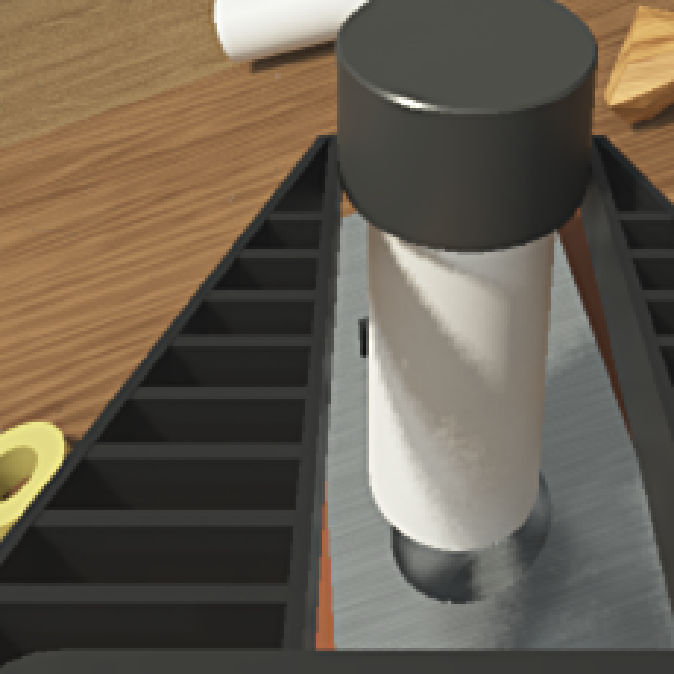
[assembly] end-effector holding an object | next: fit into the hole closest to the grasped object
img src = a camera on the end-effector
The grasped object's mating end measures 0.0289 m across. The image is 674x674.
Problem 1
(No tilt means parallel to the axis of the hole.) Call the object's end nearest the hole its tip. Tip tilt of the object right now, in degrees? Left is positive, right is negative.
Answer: +18.4°
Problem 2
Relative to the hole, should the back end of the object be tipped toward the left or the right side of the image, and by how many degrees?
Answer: Toward the left side, 18.4 degrees
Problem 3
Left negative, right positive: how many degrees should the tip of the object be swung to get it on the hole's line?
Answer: 18.4°
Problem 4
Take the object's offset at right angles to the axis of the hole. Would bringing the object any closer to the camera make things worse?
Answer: Yes
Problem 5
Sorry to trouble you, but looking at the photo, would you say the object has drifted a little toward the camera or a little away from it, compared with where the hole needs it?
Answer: toward
